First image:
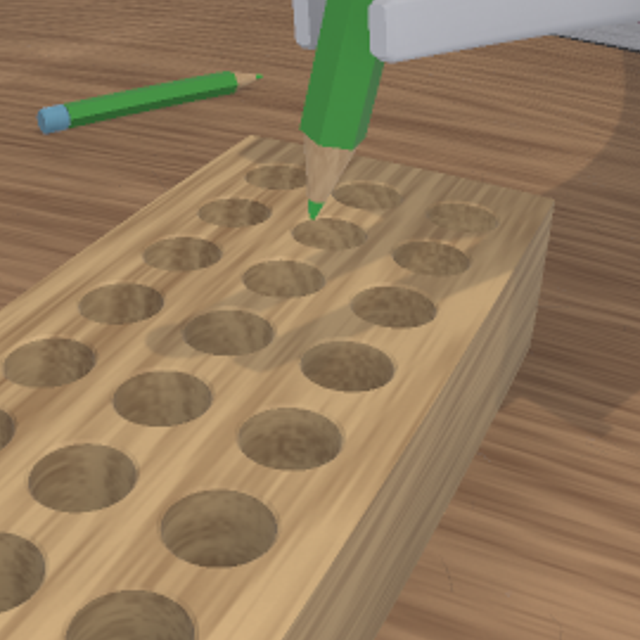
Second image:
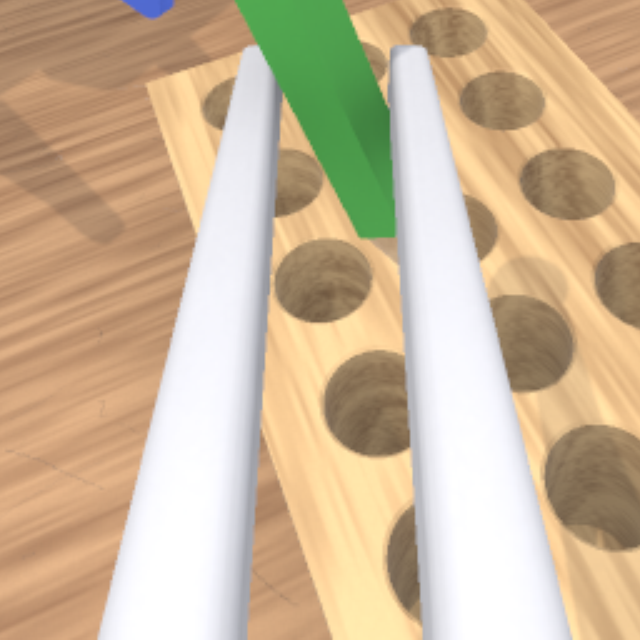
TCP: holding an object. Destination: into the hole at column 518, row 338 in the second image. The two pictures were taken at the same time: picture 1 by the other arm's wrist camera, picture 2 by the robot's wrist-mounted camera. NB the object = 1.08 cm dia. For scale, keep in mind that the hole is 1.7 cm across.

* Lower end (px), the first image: (312, 218)
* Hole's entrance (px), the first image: (228, 330)
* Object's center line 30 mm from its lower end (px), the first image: (349, 59)
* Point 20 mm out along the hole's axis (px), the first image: (228, 234)
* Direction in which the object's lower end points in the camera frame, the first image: [-0.12, 0.69, 0.72]
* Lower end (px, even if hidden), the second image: (420, 278)
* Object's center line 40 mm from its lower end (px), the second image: (323, 76)
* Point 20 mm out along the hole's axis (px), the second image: (522, 263)
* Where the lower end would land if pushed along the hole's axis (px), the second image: (427, 379)
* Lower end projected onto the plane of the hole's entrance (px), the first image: (306, 351)

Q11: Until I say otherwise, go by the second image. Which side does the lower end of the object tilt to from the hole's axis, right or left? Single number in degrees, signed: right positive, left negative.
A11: 12.3

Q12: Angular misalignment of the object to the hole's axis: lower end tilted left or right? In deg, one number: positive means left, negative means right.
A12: -12.3

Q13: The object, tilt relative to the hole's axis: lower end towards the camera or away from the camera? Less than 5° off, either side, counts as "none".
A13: none

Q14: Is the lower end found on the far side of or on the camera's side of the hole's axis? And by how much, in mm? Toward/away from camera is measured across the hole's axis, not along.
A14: Camera's side, 8 mm

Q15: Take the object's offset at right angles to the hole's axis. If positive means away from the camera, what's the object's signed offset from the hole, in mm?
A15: -8 mm

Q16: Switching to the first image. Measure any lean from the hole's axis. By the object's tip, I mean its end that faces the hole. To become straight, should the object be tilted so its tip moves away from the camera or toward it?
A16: It should be tilted so its tip moves toward the camera.

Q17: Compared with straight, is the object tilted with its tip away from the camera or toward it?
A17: It's tilted with its tip away from the camera.
